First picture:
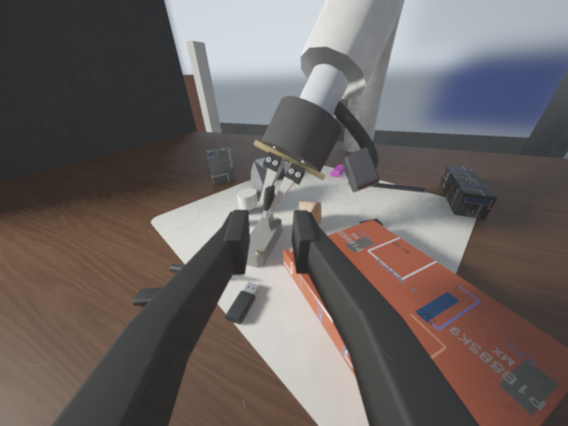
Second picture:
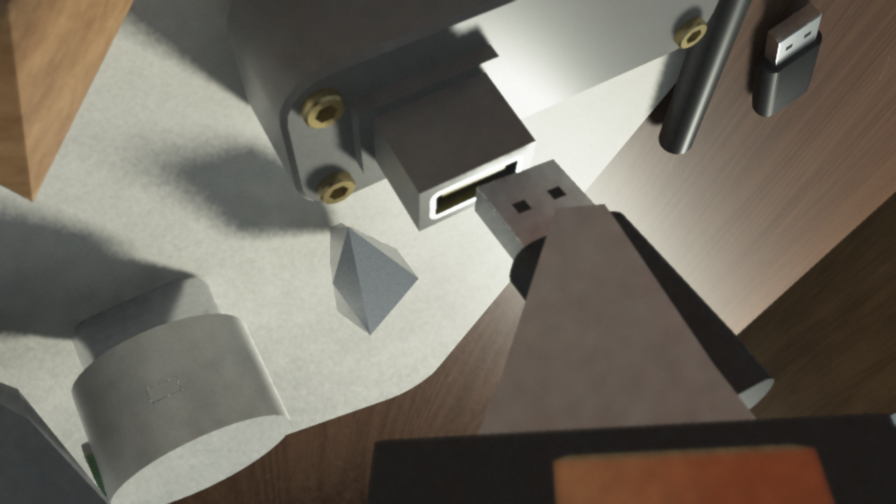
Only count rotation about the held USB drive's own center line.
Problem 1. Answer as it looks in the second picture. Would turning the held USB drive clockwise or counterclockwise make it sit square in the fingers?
Counterclockwise

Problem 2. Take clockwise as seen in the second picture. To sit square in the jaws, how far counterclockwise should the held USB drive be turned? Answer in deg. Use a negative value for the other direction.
6

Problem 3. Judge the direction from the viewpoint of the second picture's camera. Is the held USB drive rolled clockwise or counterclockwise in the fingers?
Clockwise
